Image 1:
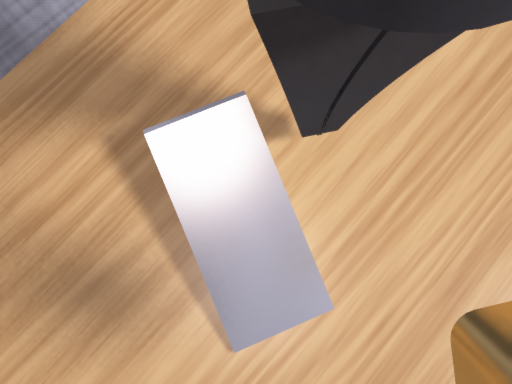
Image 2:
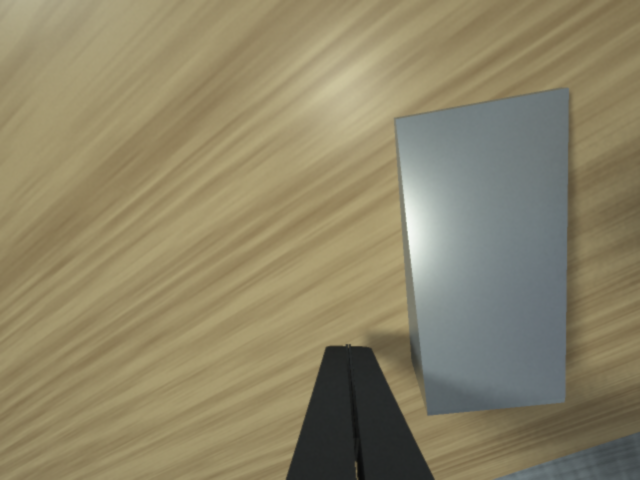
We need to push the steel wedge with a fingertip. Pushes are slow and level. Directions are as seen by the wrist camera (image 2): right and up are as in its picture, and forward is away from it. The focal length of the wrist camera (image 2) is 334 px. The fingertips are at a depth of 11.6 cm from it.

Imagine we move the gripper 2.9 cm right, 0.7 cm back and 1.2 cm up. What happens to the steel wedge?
It slides along with almost no turn.

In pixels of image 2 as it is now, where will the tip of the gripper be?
[437, 324]

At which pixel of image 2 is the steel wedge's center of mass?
[479, 297]
